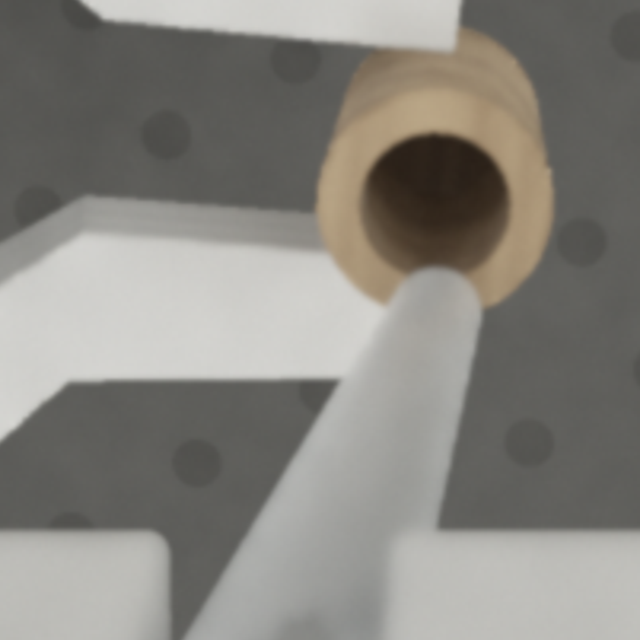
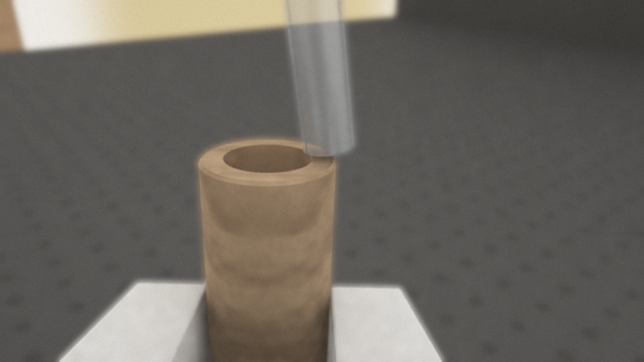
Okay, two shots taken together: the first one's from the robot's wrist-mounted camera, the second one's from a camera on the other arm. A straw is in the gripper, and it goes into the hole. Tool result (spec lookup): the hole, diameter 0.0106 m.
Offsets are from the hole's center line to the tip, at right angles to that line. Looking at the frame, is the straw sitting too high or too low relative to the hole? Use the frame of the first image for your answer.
Too low

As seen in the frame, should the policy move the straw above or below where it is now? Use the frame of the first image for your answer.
Above
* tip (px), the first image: [435, 313]

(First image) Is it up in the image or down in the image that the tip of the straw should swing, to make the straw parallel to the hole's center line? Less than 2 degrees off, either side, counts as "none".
up

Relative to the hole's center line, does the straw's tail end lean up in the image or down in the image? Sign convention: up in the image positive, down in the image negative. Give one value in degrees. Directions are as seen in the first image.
8.4
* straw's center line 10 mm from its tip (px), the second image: [319, 63]
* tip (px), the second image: [328, 146]
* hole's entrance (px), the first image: [435, 206]

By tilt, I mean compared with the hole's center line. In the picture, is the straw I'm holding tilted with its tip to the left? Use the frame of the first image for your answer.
No

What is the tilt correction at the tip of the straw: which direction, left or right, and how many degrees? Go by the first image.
Left, 1.7°
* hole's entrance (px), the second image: [268, 157]
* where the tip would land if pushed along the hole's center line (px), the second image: [328, 156]
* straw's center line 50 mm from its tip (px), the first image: [389, 430]
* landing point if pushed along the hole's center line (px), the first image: [436, 308]
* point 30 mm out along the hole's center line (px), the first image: [428, 318]
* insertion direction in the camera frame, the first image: [-0.06, -0.15, 0.99]

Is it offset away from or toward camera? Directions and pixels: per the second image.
Away

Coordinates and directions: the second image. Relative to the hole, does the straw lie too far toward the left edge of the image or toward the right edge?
It lies too far toward the right edge.

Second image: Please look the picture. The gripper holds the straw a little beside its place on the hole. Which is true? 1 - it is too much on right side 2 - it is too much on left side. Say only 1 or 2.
1

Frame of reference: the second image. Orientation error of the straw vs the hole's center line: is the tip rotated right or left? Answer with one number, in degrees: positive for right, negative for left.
8.2

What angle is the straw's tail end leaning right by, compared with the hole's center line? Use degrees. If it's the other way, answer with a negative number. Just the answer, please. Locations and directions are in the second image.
-8.2
